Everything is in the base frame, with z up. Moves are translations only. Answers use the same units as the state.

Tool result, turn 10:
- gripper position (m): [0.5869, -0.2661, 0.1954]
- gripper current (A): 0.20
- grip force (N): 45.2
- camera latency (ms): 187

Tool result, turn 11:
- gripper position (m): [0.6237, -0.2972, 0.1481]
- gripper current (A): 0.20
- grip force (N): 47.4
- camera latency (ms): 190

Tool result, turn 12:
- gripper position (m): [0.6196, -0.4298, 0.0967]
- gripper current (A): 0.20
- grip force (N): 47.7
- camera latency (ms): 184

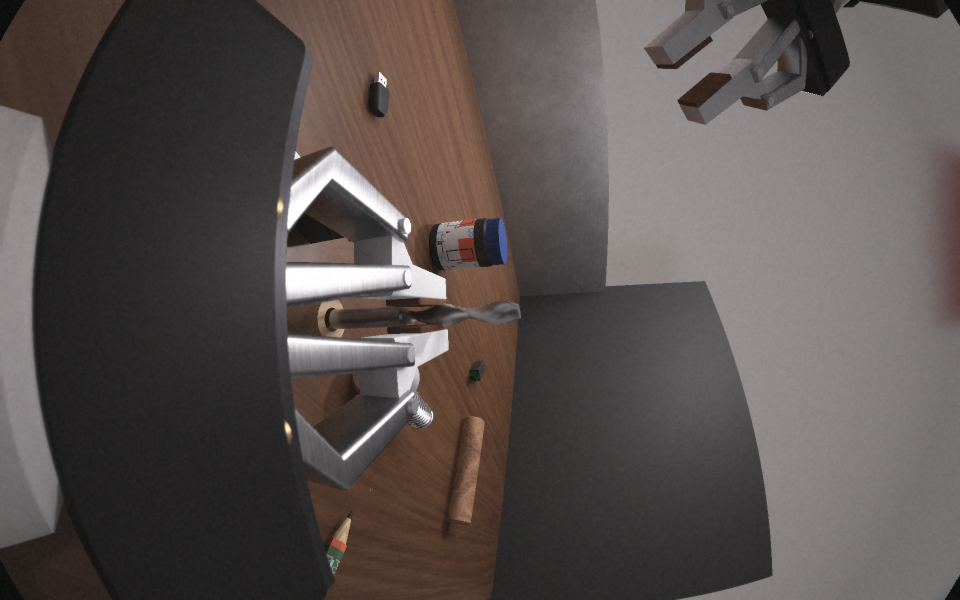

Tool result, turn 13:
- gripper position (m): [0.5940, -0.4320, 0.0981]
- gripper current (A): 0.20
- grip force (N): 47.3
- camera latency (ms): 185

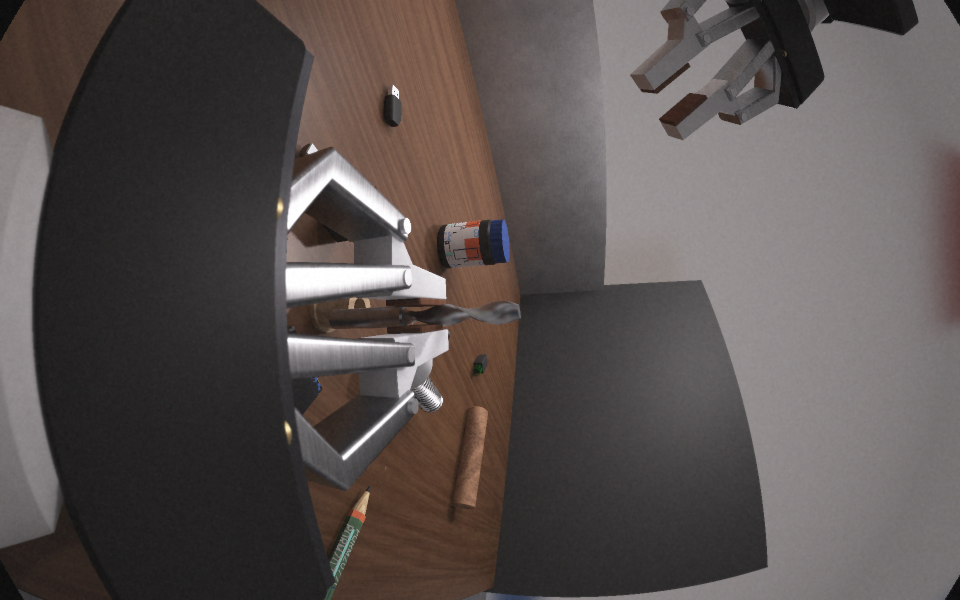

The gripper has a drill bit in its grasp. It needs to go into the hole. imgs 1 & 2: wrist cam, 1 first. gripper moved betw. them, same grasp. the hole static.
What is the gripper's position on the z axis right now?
0.0981 m
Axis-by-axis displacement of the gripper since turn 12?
[-0.0256, -0.0022, 0.0014]
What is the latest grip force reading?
47.3 N
